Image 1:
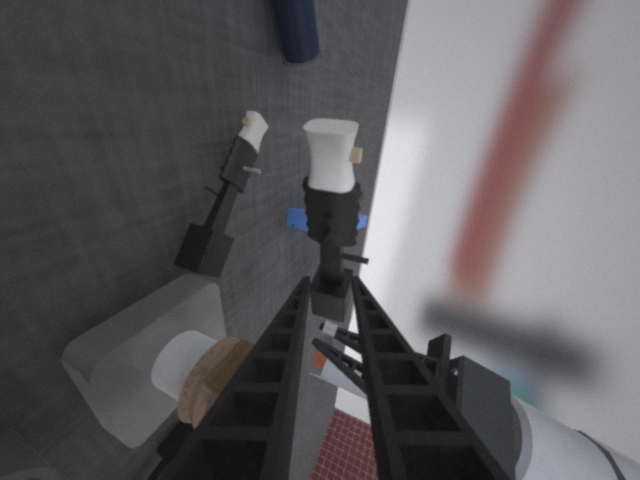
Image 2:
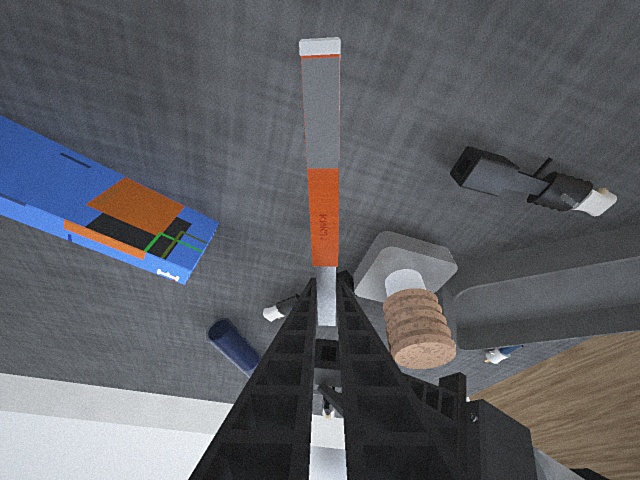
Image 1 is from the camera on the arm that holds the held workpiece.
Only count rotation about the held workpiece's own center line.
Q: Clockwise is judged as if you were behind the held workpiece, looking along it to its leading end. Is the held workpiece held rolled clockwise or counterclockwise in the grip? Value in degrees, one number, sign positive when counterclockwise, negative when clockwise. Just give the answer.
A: -18

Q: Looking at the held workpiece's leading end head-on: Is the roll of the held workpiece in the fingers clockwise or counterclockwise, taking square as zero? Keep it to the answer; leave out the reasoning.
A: Counterclockwise

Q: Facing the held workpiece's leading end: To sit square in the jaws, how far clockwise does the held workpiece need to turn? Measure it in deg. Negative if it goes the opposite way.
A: 18
